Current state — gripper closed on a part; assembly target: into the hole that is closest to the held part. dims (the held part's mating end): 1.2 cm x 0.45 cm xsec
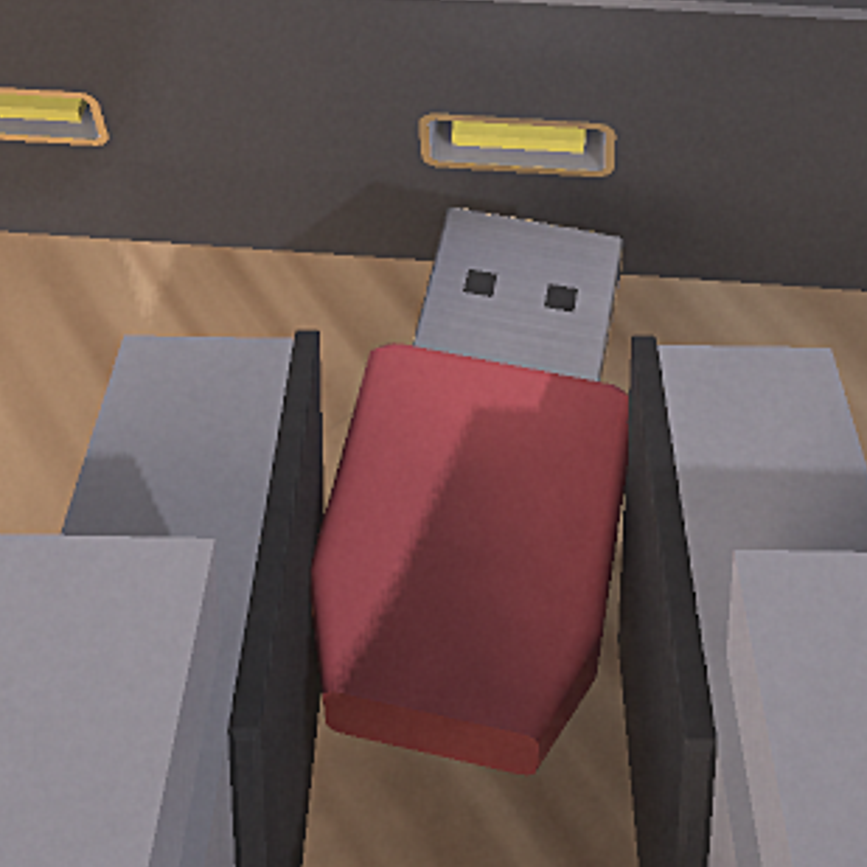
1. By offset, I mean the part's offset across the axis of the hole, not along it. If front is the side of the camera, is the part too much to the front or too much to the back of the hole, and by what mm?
Too much to the front, 2.3 mm.
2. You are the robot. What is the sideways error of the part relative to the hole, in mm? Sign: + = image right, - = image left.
+1.8 mm
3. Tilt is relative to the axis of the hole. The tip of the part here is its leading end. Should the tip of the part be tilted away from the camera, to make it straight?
No
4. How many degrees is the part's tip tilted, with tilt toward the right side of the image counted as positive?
6.3°
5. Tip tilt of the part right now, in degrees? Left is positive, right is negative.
-6.3°
